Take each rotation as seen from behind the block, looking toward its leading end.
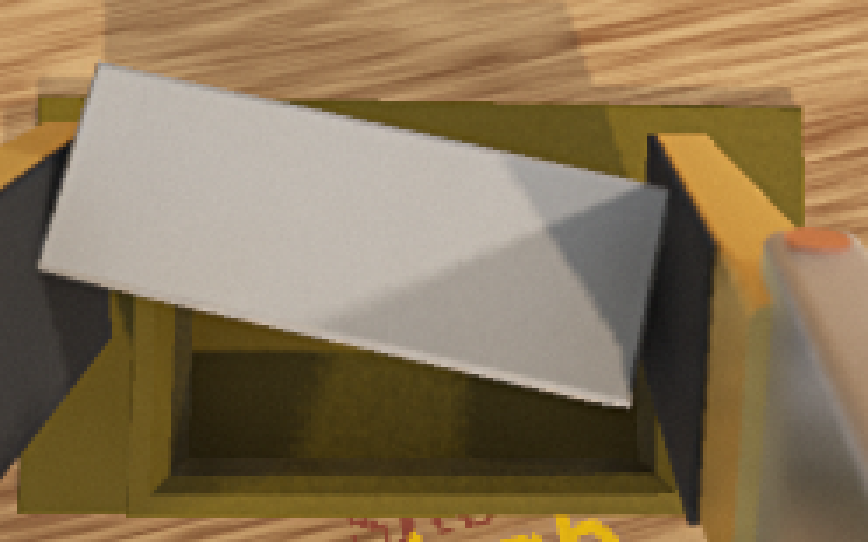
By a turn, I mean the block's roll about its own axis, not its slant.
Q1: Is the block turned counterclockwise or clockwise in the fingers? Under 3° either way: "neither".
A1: clockwise

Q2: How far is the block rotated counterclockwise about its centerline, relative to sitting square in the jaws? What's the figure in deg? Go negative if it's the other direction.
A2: -12
